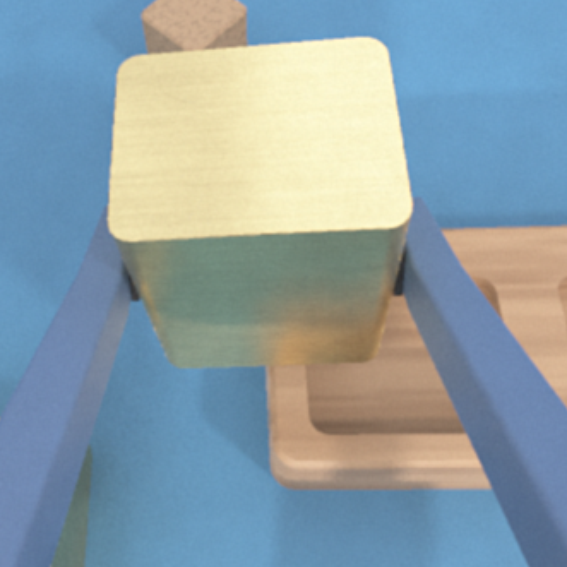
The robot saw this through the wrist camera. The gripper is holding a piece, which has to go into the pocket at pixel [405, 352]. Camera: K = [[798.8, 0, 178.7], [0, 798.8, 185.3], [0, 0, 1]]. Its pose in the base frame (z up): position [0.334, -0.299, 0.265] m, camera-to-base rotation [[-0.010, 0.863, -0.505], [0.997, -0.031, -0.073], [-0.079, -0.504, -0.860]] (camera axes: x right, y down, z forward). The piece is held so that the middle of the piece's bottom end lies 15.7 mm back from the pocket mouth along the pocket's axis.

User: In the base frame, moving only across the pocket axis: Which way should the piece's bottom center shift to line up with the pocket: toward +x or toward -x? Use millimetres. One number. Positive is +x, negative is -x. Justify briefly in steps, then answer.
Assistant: Move to the right ≈ 34.3 mm, along [0.31, 0.95, 0.00]
Move further from the camera ≈ -0.1 mm, along [-0.95, 0.31, 0.00]
x: 34.3 × 0.31 + -0.1 × -0.95 = 10.7 mm
Answer: 10.7
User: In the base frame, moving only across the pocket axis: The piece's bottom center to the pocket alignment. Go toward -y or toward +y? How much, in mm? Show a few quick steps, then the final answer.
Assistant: Move to the right ≈ 34.3 mm, along [0.31, 0.95, 0.00]
Move further from the camera ≈ -0.1 mm, along [-0.95, 0.31, 0.00]
y: 34.3 × 0.95 + -0.1 × 0.31 = 32.6 mm
Answer: +y, 32.6 mm
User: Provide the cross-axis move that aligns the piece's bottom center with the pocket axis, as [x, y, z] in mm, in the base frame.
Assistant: [10.9, 32.5, 0.0]
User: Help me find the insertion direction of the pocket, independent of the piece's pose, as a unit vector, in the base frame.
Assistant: [0.00, 0.00, -1.00]
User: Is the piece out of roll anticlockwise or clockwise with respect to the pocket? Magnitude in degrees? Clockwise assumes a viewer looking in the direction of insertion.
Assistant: 0°
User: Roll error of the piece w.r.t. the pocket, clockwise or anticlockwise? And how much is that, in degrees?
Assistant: 0°
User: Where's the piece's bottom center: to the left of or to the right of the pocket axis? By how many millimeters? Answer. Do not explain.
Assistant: Left, 34.3 mm
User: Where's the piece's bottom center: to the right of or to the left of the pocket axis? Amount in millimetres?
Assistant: Left, 34.3 mm
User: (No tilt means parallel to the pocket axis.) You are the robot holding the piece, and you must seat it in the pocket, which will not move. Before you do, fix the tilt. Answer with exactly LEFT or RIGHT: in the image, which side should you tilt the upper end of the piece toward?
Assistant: RIGHT
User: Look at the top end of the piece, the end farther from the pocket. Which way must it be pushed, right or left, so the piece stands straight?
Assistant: Right
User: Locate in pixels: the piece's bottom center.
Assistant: (267, 287)
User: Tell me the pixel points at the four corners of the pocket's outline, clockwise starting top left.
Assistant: (299, 280), (493, 276), (526, 433), (310, 435)
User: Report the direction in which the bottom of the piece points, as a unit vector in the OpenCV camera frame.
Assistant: [0.13, 0.51, 0.85]
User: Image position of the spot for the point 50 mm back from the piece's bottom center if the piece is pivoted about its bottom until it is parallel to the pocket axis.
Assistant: (272, 175)
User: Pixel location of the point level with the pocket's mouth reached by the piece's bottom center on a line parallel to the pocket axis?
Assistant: (266, 312)
